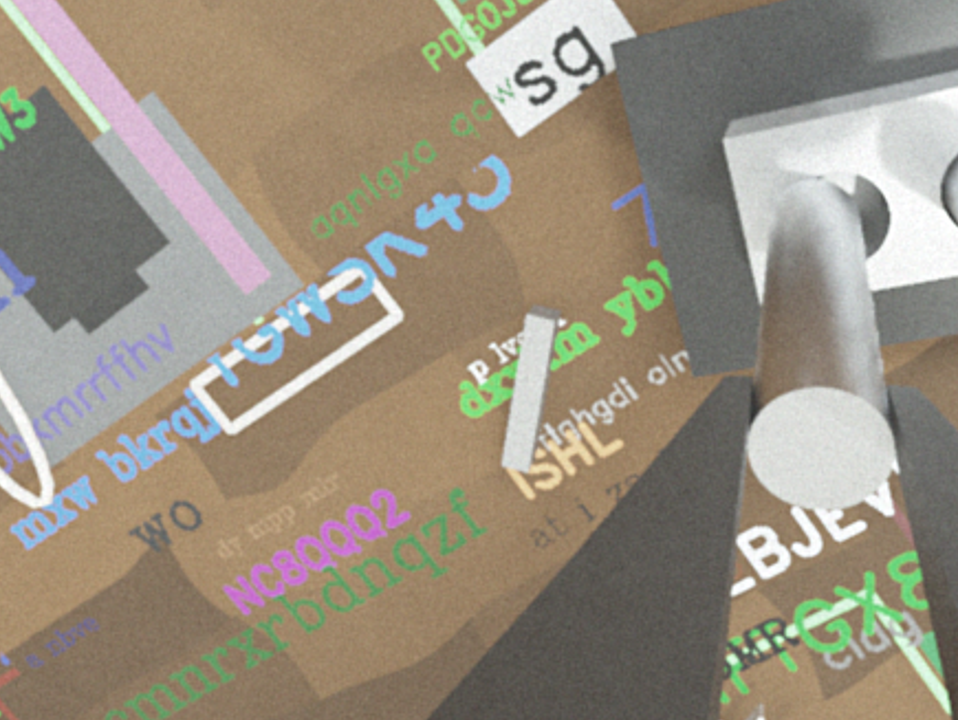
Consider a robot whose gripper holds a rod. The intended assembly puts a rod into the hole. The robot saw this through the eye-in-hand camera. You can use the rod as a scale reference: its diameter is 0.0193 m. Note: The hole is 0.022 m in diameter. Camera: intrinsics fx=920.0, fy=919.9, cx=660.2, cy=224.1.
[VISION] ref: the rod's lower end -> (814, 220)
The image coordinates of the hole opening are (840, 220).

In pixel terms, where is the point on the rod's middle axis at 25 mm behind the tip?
(815, 267)
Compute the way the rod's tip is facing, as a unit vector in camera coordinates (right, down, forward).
[0.14, -0.36, 0.92]
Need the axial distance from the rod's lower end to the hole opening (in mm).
1.2 mm
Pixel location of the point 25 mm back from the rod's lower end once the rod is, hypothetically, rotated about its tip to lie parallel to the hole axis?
(816, 254)
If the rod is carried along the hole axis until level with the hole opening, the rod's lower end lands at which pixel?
(814, 219)
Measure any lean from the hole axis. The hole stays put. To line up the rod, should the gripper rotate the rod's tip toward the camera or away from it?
Rotate the tip 6.1° away from the camera.
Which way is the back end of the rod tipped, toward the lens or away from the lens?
Away from the lens
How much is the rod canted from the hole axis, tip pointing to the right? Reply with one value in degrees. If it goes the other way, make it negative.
1.4
